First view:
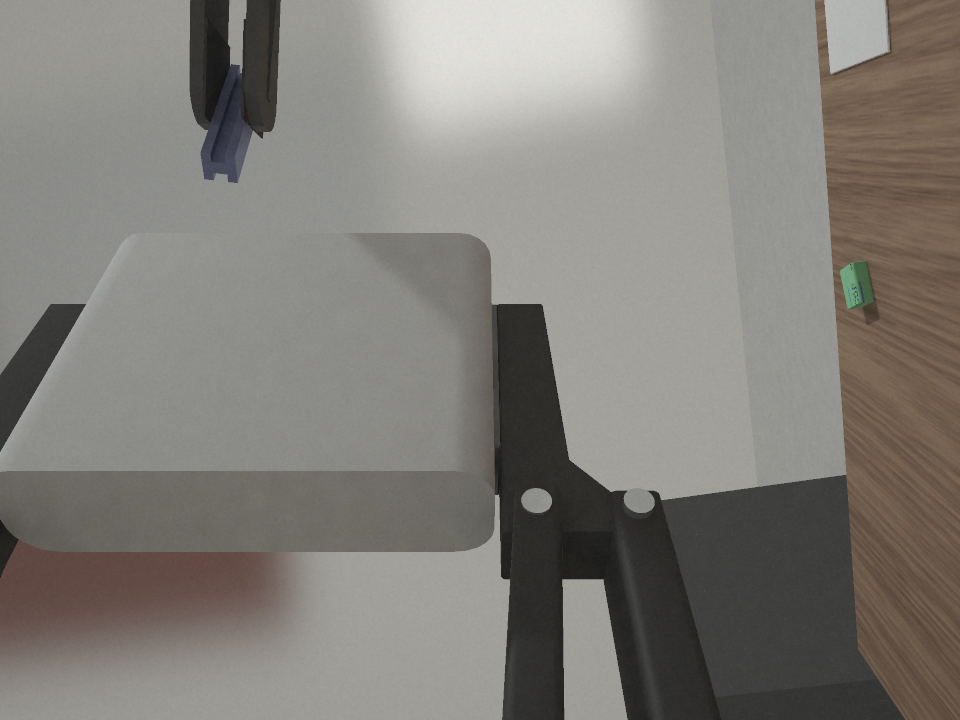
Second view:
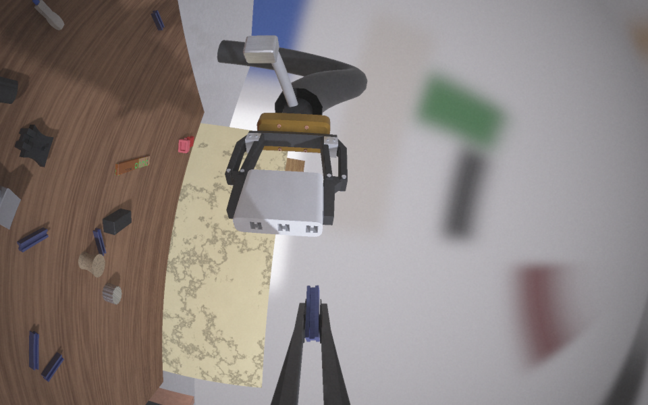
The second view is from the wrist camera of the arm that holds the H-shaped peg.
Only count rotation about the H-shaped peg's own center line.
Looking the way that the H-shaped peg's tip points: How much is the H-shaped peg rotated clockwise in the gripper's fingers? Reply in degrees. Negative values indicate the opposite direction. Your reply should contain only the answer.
-7
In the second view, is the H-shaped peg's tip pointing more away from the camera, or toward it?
away
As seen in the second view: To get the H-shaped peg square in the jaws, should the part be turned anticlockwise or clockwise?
clockwise
